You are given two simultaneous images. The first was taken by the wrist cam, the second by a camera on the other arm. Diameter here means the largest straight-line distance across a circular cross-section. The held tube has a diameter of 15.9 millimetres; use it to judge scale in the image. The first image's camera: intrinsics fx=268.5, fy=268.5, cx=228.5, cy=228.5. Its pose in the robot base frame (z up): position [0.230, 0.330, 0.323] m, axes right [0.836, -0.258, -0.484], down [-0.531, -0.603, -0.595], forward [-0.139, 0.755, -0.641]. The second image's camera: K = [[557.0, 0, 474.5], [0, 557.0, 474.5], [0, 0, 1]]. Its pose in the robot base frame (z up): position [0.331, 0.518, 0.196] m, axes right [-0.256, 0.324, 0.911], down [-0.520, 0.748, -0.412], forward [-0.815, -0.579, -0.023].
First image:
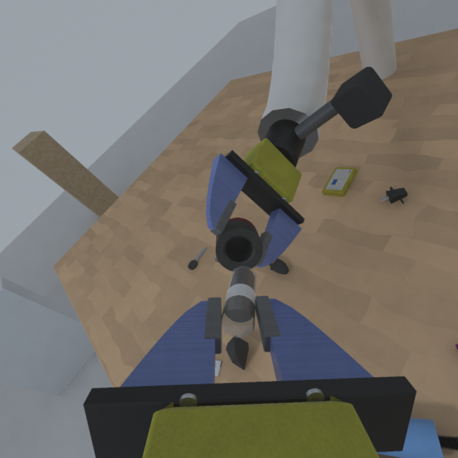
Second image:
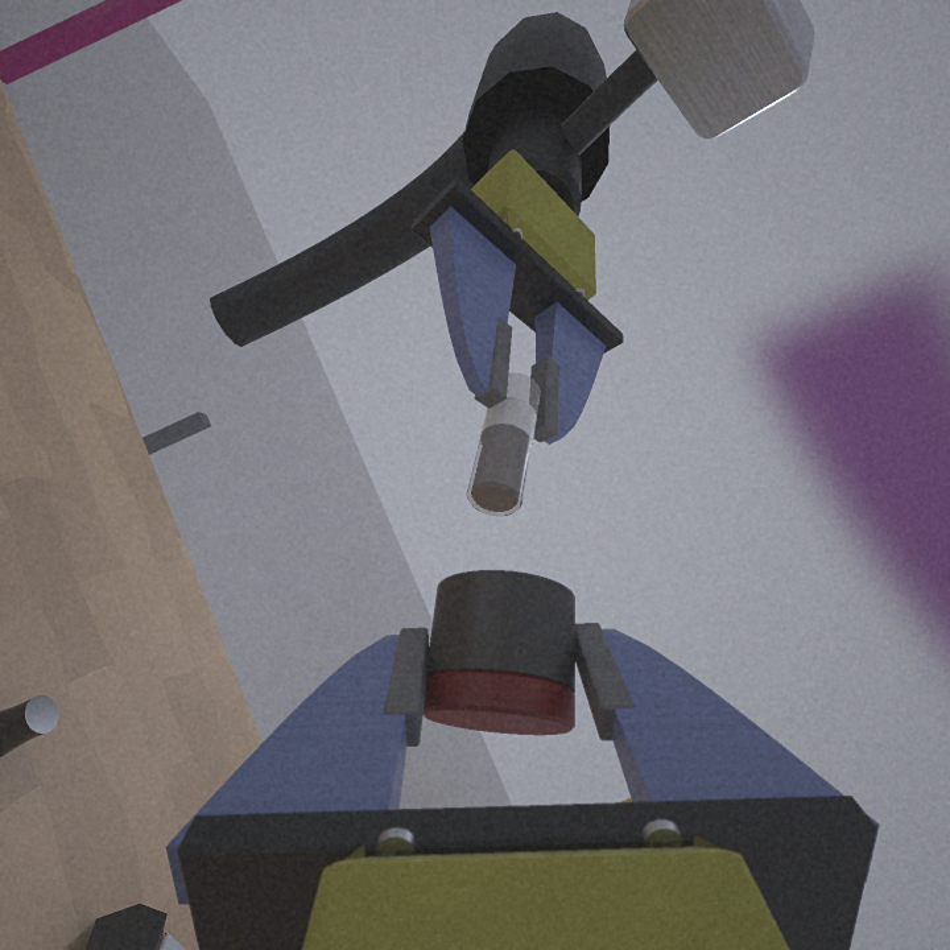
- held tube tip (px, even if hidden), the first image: (243, 276)
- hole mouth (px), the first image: (239, 250)
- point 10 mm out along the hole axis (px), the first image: (240, 256)
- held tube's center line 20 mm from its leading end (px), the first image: (241, 294)
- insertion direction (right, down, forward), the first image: [-0.03, -0.29, 0.96]
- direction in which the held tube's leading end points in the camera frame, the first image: [0.12, -0.31, 0.94]
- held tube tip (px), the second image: (493, 501)
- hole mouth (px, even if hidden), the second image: (505, 596)
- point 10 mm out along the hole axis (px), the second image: (508, 558)
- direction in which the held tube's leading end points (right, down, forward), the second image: [-0.19, 0.78, -0.60]
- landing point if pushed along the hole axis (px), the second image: (485, 599)
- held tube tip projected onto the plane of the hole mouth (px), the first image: (240, 258)

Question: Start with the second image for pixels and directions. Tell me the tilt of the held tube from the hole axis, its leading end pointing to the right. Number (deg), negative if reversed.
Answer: -5

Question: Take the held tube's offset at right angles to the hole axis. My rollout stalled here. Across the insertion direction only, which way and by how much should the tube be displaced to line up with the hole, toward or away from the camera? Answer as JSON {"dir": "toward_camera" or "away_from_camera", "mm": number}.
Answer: {"dir": "toward_camera", "mm": 3.9}

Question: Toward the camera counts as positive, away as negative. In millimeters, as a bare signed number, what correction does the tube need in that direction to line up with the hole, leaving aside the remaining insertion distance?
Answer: 3.9

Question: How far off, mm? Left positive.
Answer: 5.0 mm

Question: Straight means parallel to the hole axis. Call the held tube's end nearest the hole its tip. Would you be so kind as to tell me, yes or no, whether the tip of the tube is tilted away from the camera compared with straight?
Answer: No

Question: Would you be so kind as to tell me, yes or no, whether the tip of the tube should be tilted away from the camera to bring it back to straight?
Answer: Yes

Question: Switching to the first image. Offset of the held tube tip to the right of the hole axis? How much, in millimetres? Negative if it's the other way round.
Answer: 0.0
